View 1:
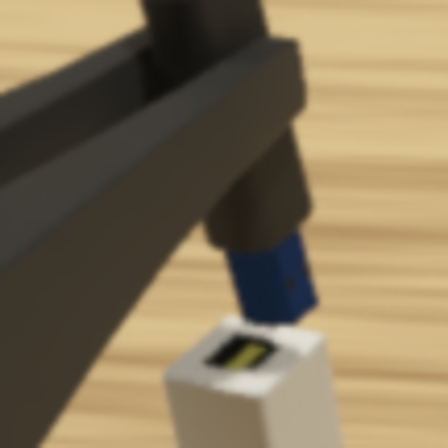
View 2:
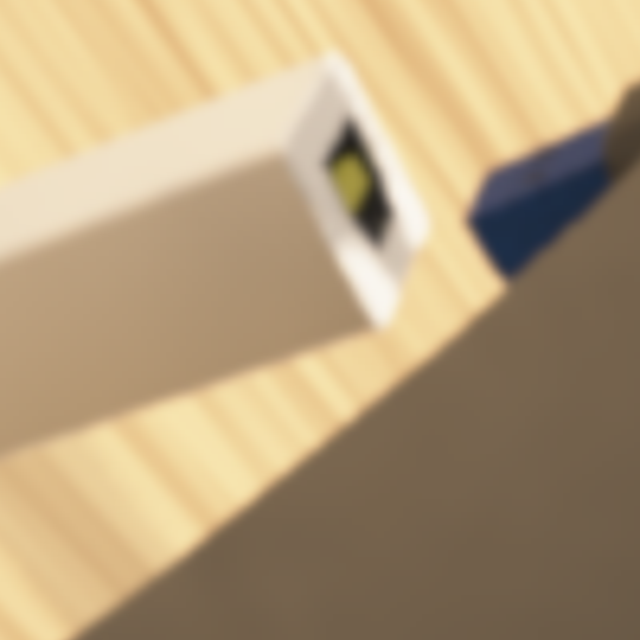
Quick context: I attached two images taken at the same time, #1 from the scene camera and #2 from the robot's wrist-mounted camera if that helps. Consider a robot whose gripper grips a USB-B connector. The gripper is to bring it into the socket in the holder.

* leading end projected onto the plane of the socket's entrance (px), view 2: (408, 269)
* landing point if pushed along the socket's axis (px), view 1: (293, 362)
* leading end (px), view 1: (284, 313)
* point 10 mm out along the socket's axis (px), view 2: (485, 139)
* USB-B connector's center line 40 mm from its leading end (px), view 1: (204, 15)
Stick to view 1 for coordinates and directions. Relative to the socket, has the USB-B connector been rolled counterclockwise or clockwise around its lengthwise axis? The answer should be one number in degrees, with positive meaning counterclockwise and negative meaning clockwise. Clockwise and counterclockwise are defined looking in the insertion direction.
-1
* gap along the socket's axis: 7 mm
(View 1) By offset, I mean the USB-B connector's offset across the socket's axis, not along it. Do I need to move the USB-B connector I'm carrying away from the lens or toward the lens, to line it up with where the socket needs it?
I need to move it away from the lens.
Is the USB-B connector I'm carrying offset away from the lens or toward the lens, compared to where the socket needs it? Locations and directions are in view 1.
It's offset toward the lens.
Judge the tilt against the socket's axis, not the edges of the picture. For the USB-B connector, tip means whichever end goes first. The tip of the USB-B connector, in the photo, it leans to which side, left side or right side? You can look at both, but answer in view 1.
right
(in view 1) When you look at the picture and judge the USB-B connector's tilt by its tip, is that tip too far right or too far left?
The tip is too far right.
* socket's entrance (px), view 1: (243, 353)
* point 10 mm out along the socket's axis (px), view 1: (230, 285)
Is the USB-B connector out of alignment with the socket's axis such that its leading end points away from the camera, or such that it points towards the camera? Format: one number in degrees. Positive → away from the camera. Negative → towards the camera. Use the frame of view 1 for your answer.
-2
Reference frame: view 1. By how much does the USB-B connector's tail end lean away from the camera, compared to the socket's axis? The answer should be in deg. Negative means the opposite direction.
2
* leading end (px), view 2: (496, 238)
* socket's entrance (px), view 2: (361, 185)
